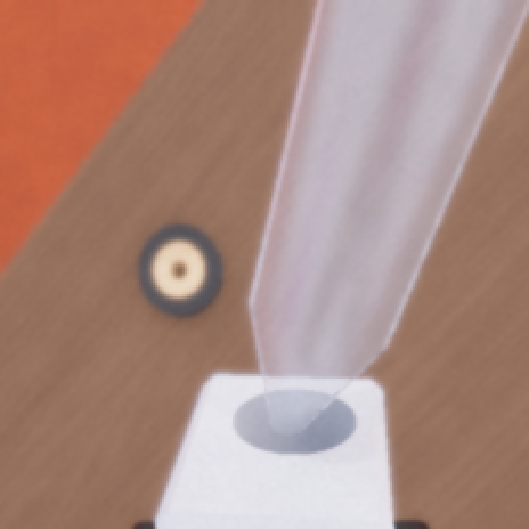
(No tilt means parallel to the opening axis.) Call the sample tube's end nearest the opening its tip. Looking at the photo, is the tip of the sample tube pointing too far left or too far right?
It's pointing too far left.

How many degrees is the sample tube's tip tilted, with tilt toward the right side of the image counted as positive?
-15°

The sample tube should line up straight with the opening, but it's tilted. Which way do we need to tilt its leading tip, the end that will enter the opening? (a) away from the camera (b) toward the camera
b

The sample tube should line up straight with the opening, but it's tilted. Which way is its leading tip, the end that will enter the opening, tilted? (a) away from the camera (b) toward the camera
a

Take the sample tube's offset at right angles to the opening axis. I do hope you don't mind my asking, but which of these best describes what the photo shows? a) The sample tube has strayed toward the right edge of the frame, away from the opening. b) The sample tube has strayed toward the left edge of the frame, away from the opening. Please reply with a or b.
b

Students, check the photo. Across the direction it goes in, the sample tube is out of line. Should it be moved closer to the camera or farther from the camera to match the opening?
Farther

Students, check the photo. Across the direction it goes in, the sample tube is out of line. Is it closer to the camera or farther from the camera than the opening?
Closer
